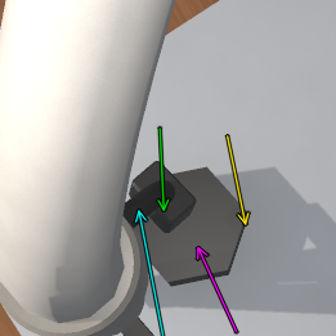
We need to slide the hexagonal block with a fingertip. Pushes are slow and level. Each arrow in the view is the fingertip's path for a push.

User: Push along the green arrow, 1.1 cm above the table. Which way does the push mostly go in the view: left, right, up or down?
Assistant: down

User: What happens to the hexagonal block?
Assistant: It slides, and turns counterclockwise by about 20° (seen from above).
